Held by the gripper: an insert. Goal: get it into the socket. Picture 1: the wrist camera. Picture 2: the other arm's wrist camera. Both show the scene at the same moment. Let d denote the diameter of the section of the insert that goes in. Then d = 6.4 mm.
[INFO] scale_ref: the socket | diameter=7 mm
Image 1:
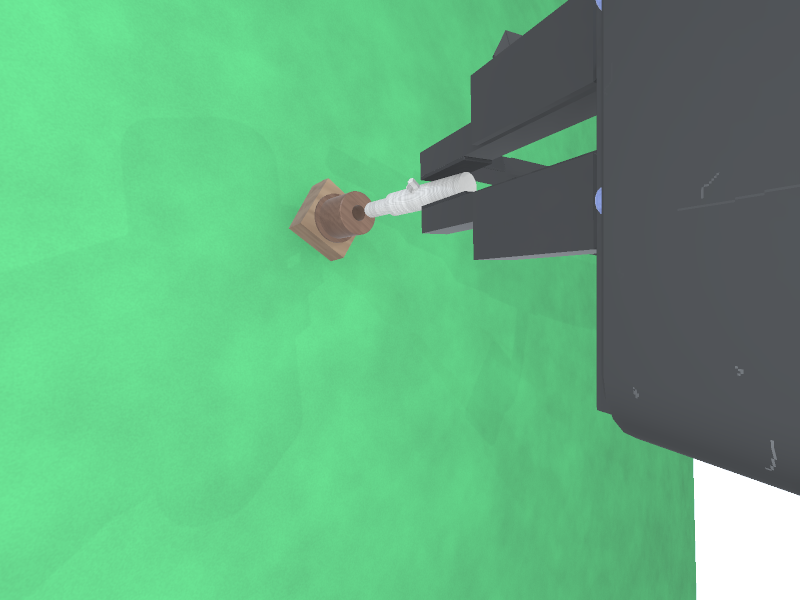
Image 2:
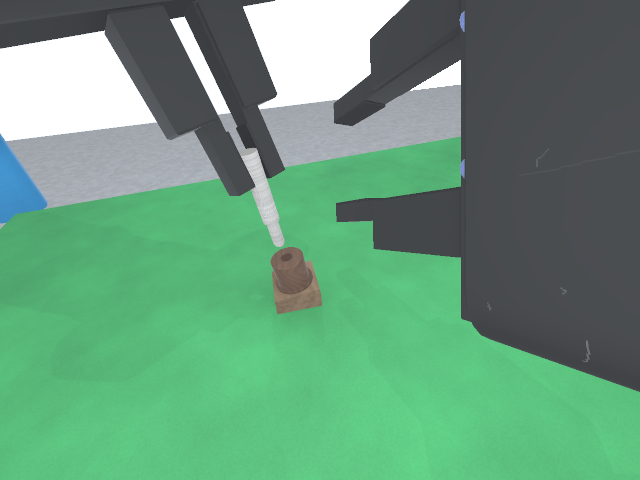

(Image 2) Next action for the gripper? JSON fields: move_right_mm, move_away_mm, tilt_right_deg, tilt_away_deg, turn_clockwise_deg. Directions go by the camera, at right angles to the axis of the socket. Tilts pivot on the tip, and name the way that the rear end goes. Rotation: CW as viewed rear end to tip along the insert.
{"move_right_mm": 1.1, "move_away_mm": -1.0, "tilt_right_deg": 0, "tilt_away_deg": 0, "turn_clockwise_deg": 0}
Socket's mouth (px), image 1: (358, 212)
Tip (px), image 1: (368, 210)
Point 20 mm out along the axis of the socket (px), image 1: (386, 205)
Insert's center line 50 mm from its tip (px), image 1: (458, 188)
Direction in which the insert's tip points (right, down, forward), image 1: [-0.65, -0.02, 0.76]
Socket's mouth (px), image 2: (286, 257)
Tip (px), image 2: (280, 244)
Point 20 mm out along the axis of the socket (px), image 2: (277, 229)
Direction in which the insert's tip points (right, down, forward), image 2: [0.18, 0.78, 0.60]
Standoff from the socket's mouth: 0.9 cm
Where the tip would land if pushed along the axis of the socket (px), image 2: (284, 257)
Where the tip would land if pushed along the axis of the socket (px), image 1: (356, 213)
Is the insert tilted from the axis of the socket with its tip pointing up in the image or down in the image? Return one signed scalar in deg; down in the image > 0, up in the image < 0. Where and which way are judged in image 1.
0
